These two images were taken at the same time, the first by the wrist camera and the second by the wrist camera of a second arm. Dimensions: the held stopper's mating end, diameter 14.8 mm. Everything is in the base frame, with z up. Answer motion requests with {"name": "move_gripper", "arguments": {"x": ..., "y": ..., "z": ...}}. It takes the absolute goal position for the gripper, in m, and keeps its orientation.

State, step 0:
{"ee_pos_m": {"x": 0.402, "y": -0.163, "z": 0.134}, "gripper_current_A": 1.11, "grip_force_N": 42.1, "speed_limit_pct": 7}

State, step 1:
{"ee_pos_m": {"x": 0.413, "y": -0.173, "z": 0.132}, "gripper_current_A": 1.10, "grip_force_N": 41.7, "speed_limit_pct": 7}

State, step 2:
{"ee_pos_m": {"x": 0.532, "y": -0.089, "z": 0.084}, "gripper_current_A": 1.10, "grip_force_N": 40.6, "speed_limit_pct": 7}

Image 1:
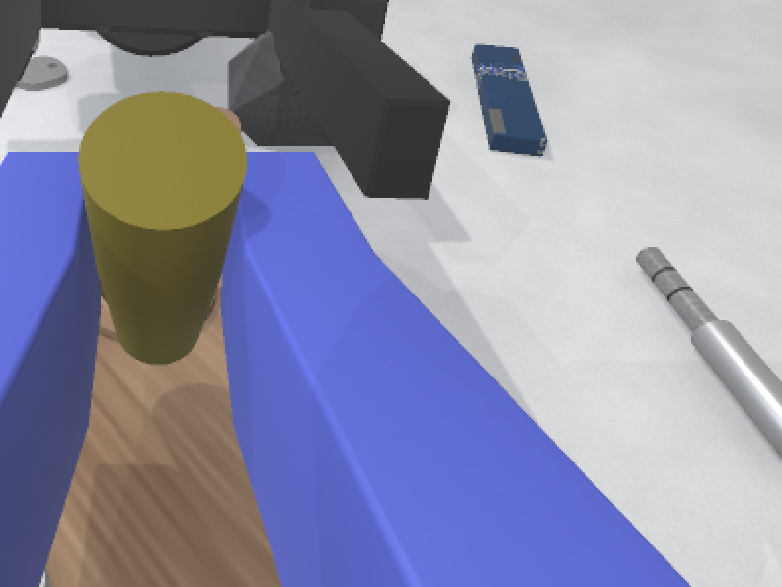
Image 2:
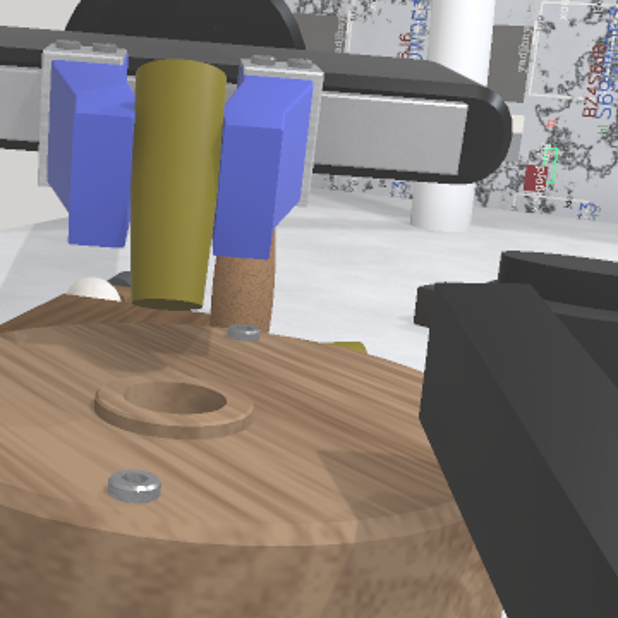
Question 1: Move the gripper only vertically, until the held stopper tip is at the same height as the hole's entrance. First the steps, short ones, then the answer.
Now at {"x": 0.532, "y": -0.089, "z": 0.084}
Move by {"x": 0.000, "y": 0.000, "z": -0.010}
x: 0.532 + 0.000 = 0.532
y: -0.089 + 0.000 = -0.089
z: 0.084 - 0.010 = 0.074
=> {"name": "move_gripper", "arguments": {"x": 0.532, "y": -0.089, "z": 0.074}}
